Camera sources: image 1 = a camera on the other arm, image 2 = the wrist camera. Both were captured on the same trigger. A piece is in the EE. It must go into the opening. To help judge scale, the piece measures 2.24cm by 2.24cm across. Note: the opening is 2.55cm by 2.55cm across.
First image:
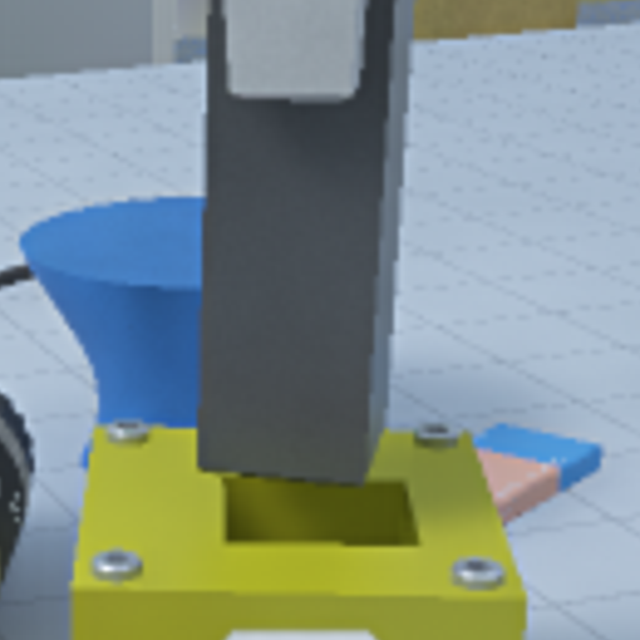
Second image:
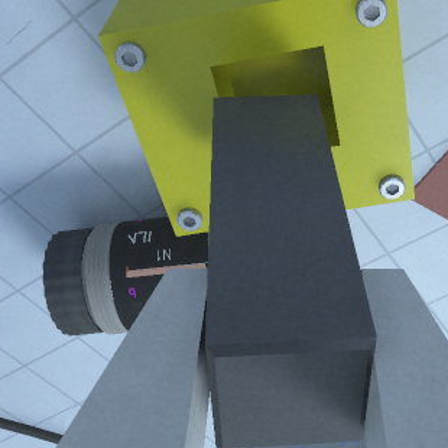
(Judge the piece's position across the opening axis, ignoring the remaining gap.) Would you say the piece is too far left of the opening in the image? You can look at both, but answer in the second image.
Yes
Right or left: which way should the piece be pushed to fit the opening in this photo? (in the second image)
It should be pushed to the right.
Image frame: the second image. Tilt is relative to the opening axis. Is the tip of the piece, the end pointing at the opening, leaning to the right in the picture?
No
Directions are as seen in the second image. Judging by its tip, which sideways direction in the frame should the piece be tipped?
Right
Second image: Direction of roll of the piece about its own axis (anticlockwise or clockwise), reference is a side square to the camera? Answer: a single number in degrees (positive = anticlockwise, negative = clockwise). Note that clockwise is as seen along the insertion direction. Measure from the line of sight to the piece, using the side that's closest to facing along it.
-4
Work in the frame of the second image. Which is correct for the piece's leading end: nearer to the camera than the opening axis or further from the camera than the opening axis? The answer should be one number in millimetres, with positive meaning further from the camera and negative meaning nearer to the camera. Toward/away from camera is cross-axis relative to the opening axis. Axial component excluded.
+4.1
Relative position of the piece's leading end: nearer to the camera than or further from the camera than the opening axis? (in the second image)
Further
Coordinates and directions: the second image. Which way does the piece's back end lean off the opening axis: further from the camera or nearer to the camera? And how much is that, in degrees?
1° nearer
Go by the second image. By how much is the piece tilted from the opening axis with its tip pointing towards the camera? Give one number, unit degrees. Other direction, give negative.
-1
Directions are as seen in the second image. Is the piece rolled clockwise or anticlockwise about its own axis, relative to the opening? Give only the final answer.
Clockwise
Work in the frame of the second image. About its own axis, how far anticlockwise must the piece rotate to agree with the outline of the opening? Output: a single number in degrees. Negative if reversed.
+11
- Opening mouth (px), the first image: (317, 510)
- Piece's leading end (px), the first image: (293, 451)
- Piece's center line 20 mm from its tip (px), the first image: (299, 314)
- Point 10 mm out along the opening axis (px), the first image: (320, 441)
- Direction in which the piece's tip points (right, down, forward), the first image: [0.06, 0.90, 0.44]
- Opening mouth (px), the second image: (277, 107)
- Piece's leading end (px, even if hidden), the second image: (266, 139)
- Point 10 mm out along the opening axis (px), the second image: (277, 129)
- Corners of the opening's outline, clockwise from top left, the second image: (209, 66), (323, 45), (340, 145), (237, 162)
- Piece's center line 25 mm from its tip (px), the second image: (272, 202)
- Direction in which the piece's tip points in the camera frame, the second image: [-0.08, -0.62, 0.78]
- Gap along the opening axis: 7.4 mm
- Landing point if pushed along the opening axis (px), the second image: (267, 123)
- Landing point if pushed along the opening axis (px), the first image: (291, 501)
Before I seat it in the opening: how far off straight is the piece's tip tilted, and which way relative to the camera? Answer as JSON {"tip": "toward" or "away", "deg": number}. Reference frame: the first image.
{"tip": "away", "deg": 4}
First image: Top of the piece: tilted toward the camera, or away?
Toward
